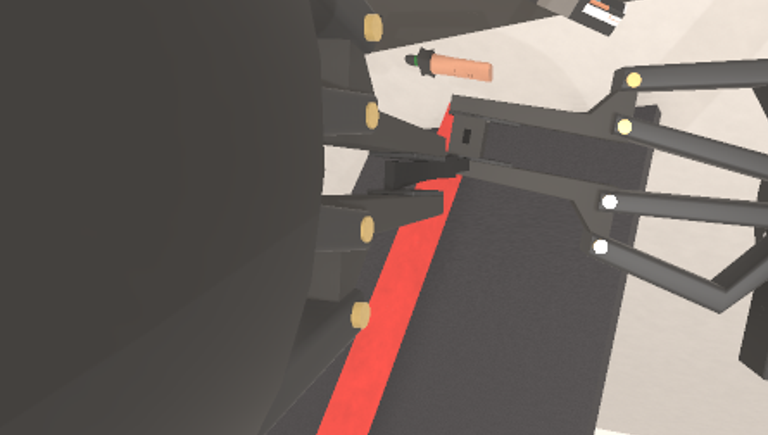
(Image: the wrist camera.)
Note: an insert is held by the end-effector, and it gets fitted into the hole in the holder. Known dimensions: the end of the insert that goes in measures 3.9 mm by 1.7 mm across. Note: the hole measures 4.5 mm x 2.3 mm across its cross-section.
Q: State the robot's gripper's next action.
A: Tilt the insert's rear end 13° to the right, pivoting on its tip. Turn it 6° clockwise, as seen from its rear end. Move the insert 8.4 mm toward the top of the picture. Then push it straight in.

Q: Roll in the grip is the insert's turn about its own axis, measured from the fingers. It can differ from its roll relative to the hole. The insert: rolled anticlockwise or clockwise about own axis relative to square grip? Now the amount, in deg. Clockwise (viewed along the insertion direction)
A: Unclear from this view: probably between 6° clockwise and 26° anticlockwise. A closer look or another angle would help.
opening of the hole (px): [466, 136]
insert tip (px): [467, 163]
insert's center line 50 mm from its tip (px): [402, 173]
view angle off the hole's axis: 5°
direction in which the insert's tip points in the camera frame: [0.26, -0.10, 0.96]
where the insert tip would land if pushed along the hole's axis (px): [467, 163]
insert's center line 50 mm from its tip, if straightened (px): [449, 169]
